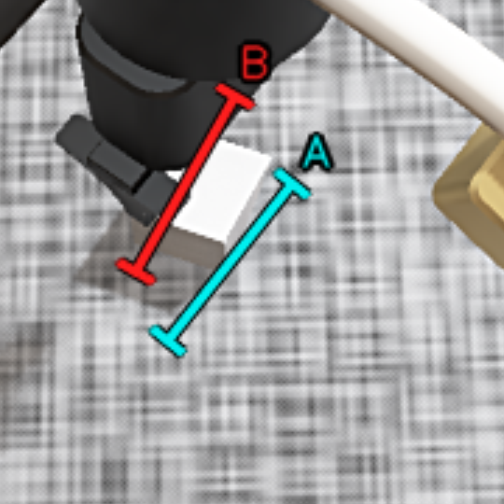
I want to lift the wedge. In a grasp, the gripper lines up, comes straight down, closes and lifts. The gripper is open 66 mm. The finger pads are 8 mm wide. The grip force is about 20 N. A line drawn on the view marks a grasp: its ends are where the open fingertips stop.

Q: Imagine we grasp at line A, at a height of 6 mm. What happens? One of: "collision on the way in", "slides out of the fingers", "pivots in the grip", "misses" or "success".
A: slides out of the fingers
